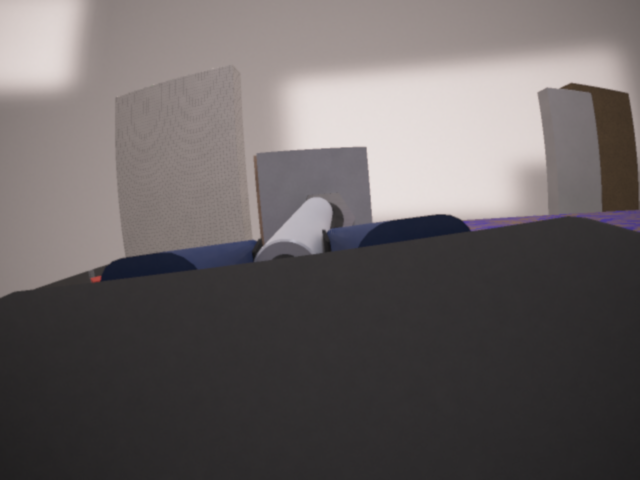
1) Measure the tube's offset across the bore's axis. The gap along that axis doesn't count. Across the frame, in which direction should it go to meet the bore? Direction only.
right
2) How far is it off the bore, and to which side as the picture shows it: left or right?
8.0 mm to the left
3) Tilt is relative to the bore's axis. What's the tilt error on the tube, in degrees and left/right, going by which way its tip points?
13° right
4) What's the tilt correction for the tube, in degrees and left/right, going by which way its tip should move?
13° left
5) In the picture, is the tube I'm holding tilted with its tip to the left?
No
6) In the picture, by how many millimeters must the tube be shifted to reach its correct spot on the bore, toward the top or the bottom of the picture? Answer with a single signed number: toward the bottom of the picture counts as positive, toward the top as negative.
+5.6 mm
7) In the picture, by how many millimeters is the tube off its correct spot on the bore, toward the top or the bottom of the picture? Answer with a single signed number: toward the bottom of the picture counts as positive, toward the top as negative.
-5.6 mm
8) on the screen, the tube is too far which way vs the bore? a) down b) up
b
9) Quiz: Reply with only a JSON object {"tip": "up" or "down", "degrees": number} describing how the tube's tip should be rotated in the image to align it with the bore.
{"tip": "down", "degrees": 6}
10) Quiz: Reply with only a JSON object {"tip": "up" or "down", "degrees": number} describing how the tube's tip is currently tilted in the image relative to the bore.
{"tip": "up", "degrees": 6}
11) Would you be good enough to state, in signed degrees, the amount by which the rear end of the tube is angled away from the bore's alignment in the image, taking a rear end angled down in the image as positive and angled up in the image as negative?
+6°
